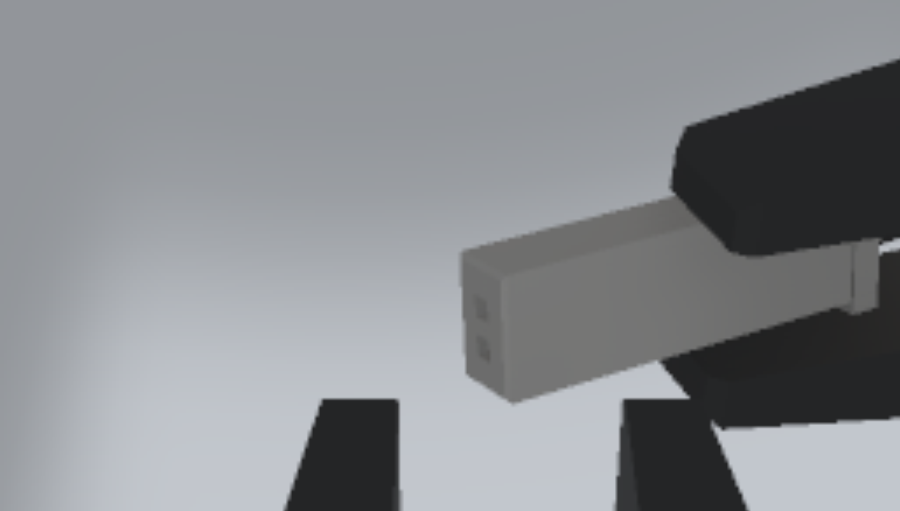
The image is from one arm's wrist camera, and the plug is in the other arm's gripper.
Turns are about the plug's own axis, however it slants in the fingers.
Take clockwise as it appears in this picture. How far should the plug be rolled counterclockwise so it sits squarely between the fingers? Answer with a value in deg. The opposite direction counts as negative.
-14
